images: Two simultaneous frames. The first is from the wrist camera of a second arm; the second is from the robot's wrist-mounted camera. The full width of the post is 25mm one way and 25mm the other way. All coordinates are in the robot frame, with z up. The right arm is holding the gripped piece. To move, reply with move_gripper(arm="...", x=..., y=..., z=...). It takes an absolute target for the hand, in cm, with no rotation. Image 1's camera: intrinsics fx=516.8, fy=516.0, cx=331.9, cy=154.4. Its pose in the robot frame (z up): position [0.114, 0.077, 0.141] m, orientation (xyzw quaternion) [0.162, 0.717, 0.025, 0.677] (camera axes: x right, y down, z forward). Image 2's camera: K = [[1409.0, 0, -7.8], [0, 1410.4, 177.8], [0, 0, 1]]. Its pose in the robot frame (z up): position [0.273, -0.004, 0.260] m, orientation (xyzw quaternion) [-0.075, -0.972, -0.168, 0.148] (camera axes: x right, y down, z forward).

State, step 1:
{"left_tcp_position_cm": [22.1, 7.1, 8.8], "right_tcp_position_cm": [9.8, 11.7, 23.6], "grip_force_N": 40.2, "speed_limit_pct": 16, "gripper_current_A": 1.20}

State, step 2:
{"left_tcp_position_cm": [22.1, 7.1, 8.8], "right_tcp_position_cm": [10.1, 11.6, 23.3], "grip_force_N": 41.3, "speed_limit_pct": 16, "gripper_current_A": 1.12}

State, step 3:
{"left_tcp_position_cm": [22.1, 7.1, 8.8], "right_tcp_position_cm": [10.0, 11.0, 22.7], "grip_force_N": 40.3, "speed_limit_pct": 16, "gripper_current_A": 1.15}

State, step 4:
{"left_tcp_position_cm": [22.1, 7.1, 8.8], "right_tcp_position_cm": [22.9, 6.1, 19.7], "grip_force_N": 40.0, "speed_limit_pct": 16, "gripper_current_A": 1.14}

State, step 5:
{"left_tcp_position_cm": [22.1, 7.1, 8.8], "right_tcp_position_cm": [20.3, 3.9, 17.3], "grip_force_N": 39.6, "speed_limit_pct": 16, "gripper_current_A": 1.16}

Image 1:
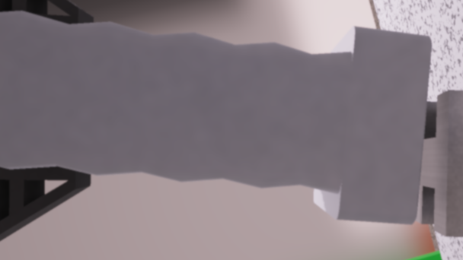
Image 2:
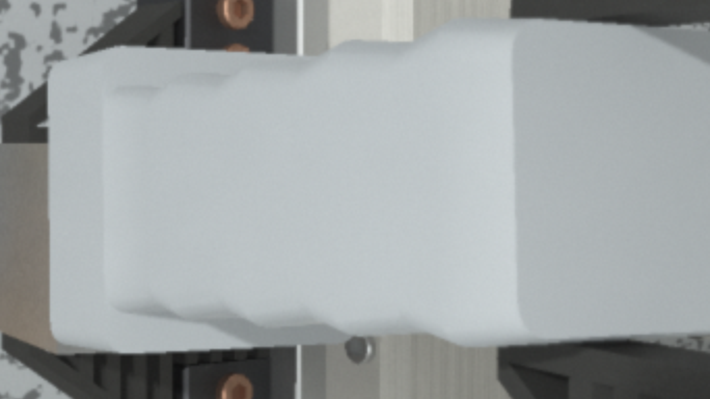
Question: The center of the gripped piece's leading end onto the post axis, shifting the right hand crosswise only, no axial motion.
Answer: move_gripper(arm="right", x=20.3, y=4.4, z=17.5)
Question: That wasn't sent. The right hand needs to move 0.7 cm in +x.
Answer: move_gripper(arm="right", x=21.0, y=3.9, z=17.3)
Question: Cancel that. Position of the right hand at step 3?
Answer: [10.0, 11.0, 22.7]
